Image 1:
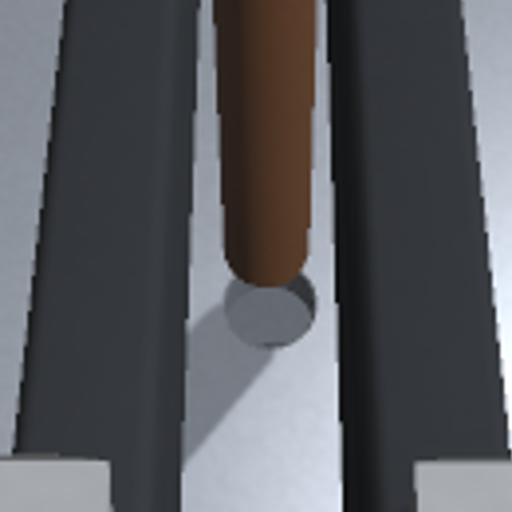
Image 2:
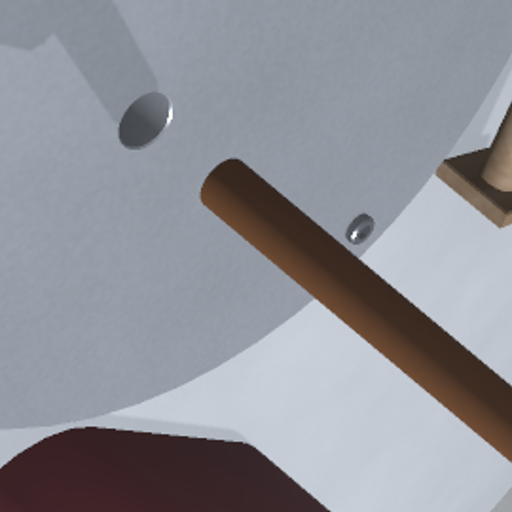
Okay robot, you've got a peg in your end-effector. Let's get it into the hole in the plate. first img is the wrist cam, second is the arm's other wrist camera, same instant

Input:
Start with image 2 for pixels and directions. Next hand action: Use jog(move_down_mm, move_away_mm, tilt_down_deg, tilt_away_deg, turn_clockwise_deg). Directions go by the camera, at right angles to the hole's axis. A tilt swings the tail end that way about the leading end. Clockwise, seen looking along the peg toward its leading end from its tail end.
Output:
jog(0.2, 0.1, 0, 0, 0)
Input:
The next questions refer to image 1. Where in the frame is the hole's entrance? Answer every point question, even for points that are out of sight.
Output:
(269, 303)
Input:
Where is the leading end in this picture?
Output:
(266, 246)
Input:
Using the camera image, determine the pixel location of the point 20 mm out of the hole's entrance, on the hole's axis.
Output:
(270, 178)
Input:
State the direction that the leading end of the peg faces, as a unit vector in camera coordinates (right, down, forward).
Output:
[0.01, 0.58, 0.82]
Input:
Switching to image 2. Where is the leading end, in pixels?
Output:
(223, 183)
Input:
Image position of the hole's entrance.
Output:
(146, 121)
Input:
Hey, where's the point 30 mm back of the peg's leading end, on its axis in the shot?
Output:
(462, 383)
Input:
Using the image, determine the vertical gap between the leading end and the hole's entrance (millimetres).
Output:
10 mm
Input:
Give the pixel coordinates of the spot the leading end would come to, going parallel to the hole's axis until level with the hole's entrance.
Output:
(146, 119)
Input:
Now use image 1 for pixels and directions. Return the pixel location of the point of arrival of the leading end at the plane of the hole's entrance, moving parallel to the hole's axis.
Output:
(266, 303)
